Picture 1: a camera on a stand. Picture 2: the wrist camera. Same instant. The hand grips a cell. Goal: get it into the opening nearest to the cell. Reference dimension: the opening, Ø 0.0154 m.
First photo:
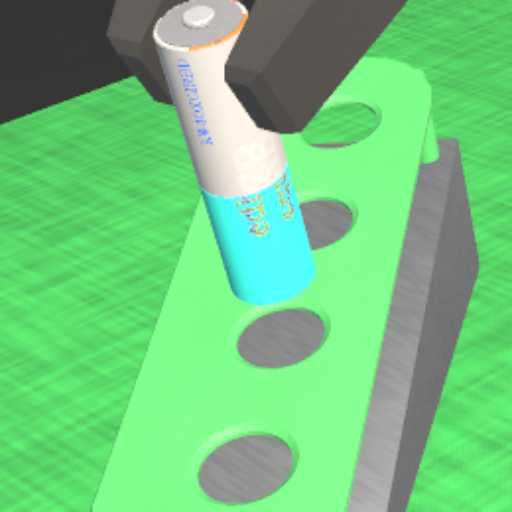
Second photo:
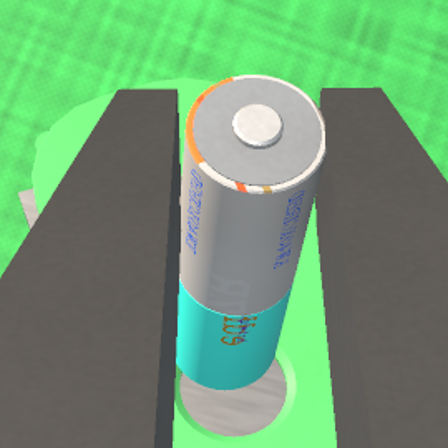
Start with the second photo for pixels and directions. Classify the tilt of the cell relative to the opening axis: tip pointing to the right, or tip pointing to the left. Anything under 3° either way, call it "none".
none
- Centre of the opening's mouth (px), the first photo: [279, 332]
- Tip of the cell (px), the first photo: [273, 277]
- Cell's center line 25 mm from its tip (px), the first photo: [238, 156]
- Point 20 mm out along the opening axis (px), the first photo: [254, 244]
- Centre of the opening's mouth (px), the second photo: [233, 383]
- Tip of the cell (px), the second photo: [223, 341]
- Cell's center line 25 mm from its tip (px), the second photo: [237, 251]
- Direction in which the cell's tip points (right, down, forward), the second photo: [-0.07, 0.53, 0.85]
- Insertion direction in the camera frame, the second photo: [-0.05, 0.54, 0.84]
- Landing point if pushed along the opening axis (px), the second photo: [218, 381]
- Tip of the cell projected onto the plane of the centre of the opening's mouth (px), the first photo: [289, 336]

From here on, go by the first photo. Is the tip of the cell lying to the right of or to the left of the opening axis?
Right

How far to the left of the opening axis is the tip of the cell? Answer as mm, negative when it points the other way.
-1.5

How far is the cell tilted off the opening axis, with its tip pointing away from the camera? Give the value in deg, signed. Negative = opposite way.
-1
